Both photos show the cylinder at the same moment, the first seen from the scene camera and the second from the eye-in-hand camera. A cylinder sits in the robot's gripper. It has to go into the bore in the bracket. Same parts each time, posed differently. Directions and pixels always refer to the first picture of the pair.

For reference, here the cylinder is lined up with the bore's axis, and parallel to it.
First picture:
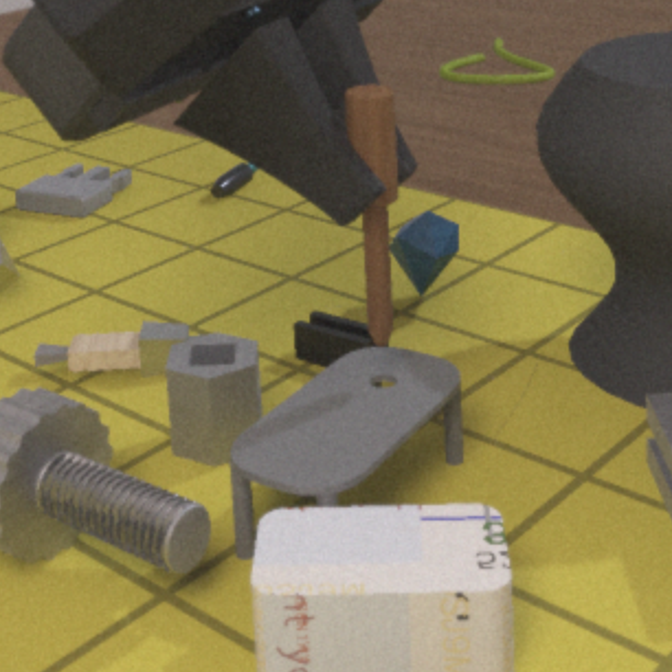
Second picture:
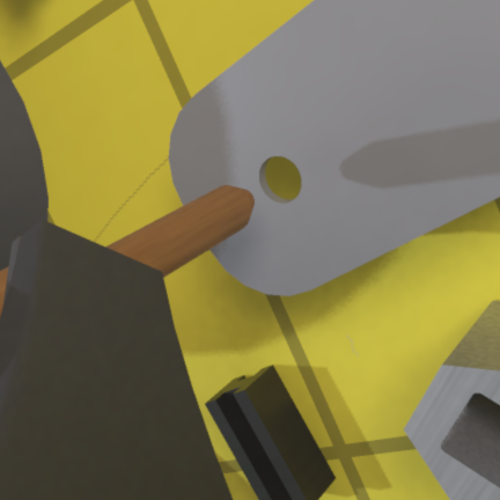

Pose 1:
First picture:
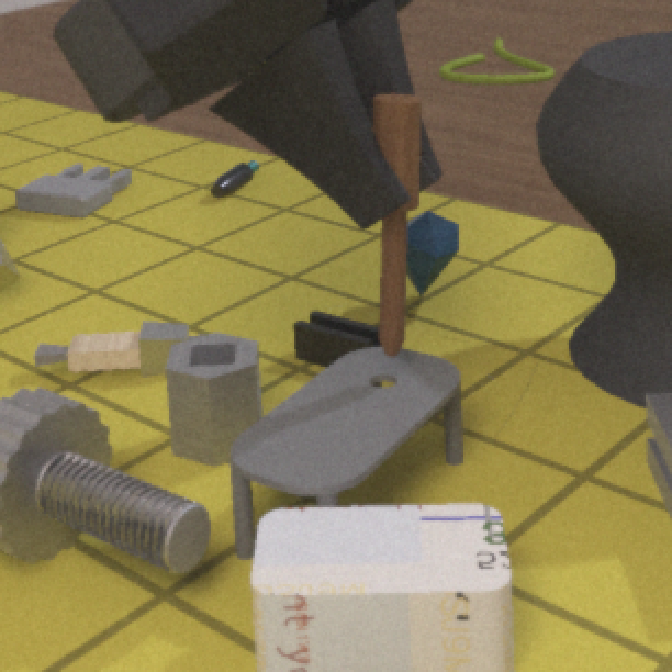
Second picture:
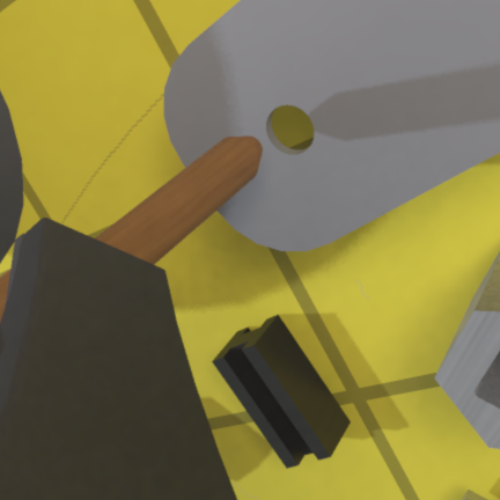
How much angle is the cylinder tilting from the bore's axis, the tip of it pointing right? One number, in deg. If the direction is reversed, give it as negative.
-4.0

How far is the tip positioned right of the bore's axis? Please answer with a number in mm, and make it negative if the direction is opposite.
3
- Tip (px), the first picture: (391, 354)
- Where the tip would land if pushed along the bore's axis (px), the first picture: (392, 378)

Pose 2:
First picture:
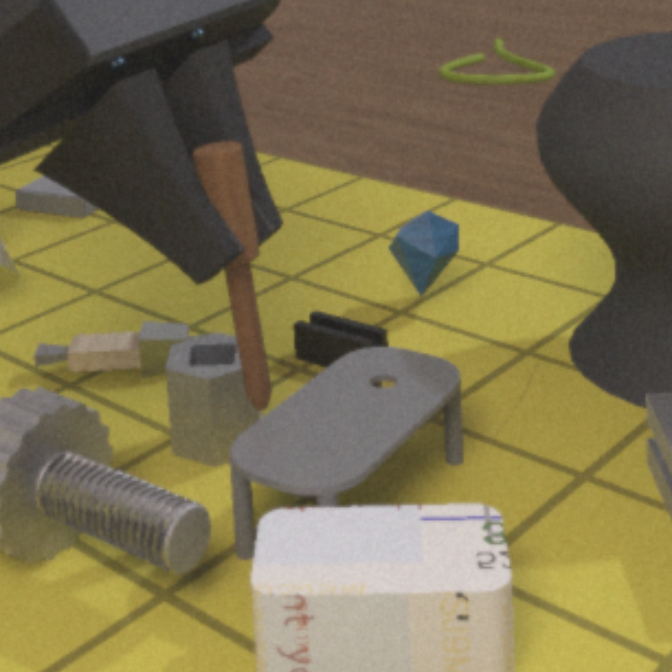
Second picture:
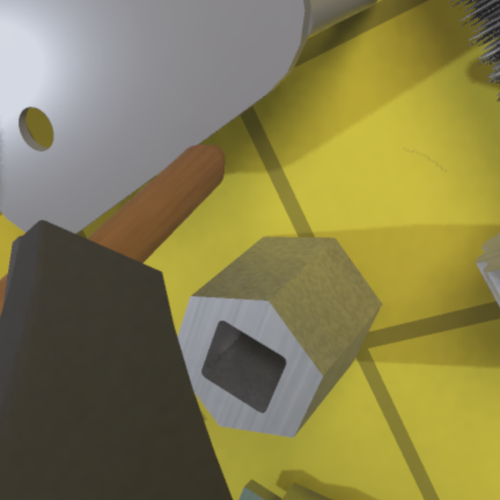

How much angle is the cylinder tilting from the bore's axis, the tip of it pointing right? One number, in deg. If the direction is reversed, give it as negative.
6.1

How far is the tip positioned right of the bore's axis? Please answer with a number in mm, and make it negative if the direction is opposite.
-33
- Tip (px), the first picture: (261, 407)
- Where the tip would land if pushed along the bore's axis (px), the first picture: (261, 408)

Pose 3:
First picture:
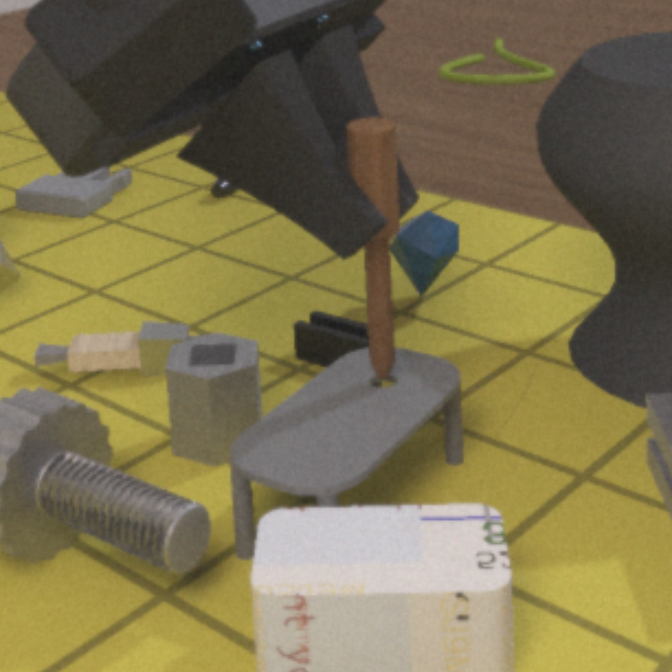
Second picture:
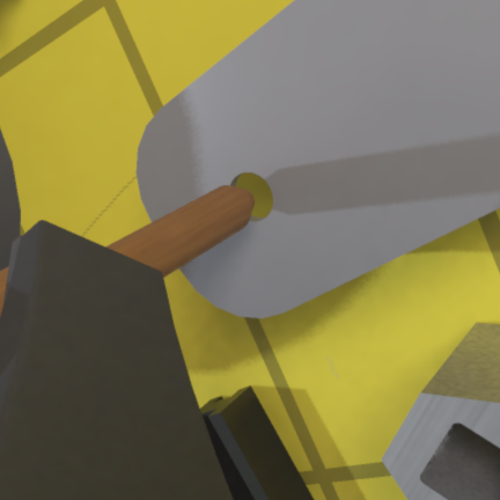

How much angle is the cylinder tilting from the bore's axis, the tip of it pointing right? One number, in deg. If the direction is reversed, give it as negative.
0.0

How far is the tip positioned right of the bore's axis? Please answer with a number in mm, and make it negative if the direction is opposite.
0
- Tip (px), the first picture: (383, 375)
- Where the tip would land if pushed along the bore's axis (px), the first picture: (383, 381)

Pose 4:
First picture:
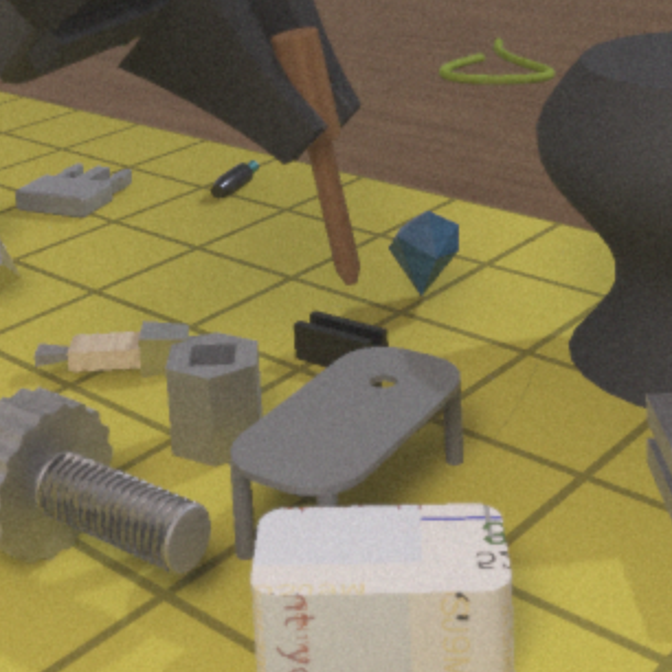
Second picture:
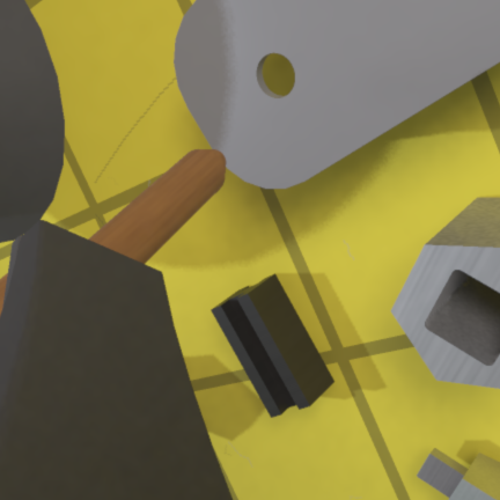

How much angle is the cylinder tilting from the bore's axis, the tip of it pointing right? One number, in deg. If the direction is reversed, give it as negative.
9.8

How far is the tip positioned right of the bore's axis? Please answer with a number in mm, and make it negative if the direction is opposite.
-7
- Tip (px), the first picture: (351, 282)
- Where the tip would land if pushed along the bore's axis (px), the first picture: (356, 375)

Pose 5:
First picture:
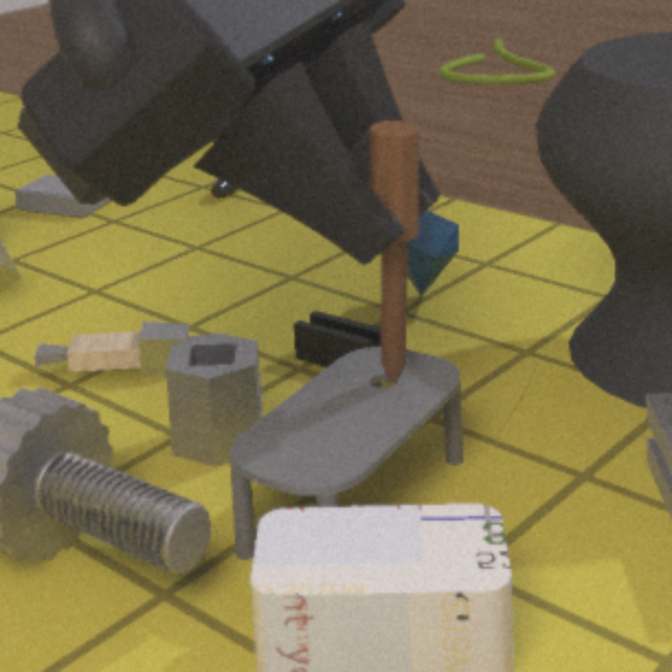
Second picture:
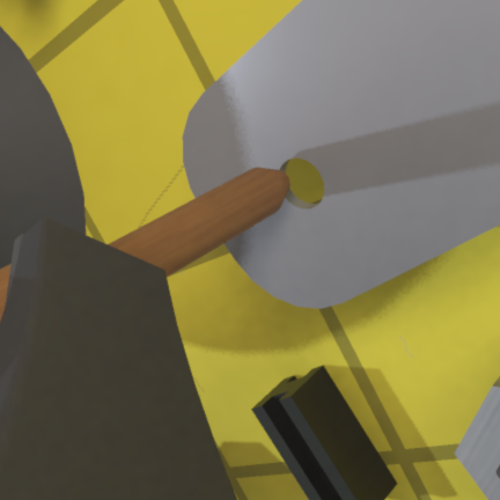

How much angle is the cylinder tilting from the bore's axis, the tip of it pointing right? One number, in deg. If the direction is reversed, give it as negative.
-2.8

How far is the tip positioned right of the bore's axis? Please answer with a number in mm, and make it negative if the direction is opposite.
3
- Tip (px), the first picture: (393, 376)
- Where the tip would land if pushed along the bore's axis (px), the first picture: (393, 379)
